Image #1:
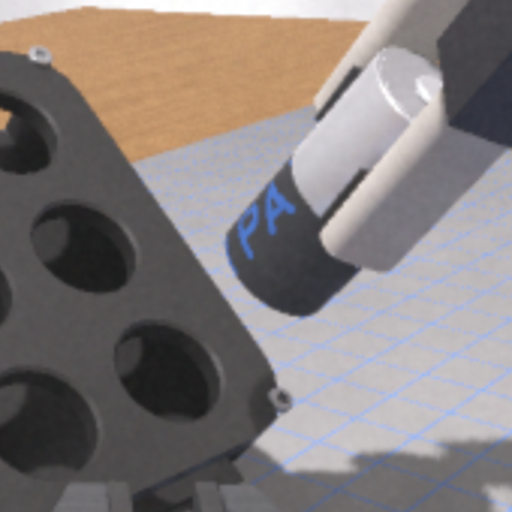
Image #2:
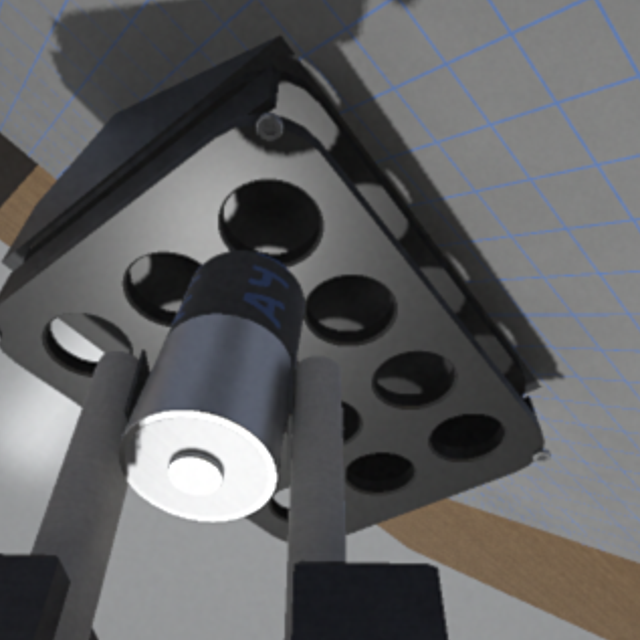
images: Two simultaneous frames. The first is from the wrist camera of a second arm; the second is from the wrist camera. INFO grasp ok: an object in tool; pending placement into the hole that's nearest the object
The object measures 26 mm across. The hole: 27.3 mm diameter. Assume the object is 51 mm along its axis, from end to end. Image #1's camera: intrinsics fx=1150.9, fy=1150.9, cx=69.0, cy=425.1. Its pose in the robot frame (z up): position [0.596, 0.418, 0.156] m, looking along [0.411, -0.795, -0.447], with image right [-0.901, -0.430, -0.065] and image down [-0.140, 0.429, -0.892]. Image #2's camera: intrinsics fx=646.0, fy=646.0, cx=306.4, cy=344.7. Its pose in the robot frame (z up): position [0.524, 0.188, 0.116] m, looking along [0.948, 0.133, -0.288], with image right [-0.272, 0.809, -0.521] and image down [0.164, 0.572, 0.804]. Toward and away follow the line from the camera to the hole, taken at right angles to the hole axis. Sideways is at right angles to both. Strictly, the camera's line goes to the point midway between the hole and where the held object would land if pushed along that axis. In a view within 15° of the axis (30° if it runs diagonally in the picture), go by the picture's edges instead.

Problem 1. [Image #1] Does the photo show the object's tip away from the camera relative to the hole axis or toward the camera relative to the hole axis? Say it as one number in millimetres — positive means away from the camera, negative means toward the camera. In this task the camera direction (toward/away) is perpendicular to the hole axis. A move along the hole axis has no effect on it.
5.6
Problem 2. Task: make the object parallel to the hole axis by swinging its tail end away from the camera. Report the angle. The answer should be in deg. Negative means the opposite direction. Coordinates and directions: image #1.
-7
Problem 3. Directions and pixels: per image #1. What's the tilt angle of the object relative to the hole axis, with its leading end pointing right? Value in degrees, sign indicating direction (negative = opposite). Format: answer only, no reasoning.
-3
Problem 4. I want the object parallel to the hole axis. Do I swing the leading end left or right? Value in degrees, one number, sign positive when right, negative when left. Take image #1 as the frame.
3
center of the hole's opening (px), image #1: (170, 369)
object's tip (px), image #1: (275, 268)
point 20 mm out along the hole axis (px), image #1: (207, 323)
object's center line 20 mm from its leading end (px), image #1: (333, 206)
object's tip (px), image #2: (247, 301)
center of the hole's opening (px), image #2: (270, 226)
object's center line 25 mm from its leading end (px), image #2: (226, 372)
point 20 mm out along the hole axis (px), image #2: (266, 270)
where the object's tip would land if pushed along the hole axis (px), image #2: (259, 206)
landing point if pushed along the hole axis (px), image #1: (194, 367)
